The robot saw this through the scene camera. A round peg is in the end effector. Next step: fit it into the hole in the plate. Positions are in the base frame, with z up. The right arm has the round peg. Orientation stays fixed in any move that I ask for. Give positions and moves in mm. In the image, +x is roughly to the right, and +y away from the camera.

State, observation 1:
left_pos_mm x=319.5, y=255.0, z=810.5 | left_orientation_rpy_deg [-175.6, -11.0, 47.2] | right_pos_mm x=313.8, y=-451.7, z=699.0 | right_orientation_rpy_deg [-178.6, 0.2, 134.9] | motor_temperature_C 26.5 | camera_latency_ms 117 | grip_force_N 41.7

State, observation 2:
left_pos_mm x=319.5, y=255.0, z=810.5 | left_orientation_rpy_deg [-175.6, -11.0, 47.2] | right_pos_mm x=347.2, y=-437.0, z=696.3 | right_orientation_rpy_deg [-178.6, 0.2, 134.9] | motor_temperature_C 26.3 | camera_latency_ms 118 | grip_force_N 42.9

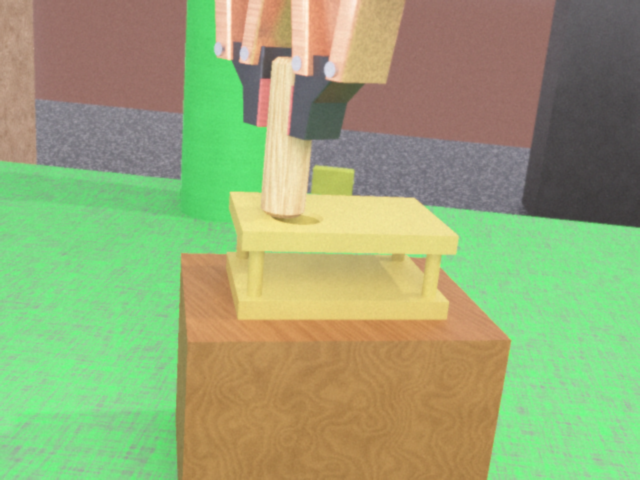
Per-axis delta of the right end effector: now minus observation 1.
x=33.4, y=14.7, z=-2.7
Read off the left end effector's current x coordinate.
319.5
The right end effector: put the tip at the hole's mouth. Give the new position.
x=352.5, y=-438.5, z=696.0
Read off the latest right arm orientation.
[-178.6, 0.2, 134.9]
